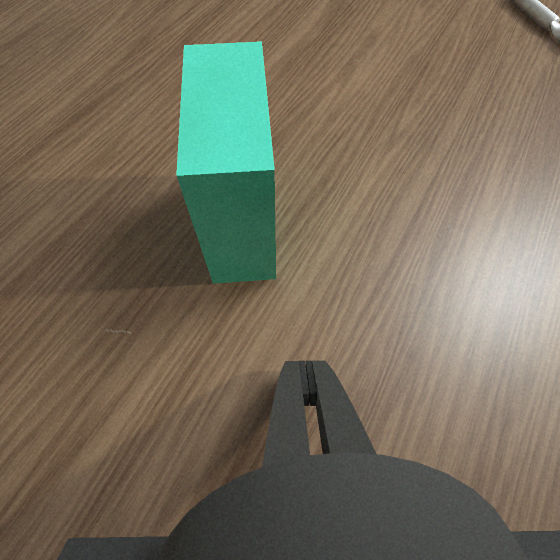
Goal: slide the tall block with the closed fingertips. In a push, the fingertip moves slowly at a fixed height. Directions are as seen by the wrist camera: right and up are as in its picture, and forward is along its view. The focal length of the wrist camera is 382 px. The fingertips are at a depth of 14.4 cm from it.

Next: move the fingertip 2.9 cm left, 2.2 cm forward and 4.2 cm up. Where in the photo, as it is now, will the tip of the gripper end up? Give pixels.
[235, 258]

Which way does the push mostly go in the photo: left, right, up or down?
up

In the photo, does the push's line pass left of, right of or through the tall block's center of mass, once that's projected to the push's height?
Left of it

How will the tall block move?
It slides, and turns clockwise by about 5° (seen from above).
